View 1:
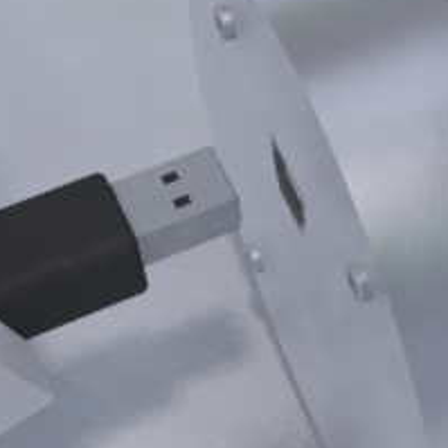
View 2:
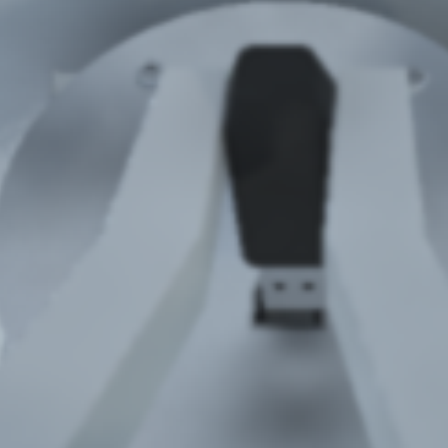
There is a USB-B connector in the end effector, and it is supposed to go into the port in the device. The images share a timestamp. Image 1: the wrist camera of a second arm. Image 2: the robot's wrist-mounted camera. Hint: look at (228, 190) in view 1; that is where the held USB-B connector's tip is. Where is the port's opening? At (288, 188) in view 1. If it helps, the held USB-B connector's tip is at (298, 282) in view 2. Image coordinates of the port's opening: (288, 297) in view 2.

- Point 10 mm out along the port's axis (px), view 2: (286, 258)
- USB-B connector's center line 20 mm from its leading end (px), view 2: (288, 195)
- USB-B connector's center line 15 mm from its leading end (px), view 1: (100, 240)
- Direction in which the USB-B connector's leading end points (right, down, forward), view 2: [0.00, 0.66, 0.76]
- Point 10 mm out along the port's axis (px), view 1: (204, 218)
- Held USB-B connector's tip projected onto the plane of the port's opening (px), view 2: (299, 307)
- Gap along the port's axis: 7 mm

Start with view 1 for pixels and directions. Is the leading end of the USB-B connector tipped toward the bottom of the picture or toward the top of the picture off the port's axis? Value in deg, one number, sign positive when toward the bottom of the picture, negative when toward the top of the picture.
-2

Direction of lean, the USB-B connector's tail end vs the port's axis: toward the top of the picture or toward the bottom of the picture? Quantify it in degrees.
Down, 2 deg
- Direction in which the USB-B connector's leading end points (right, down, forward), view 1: [0.90, -0.37, 0.25]
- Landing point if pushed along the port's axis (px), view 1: (283, 171)
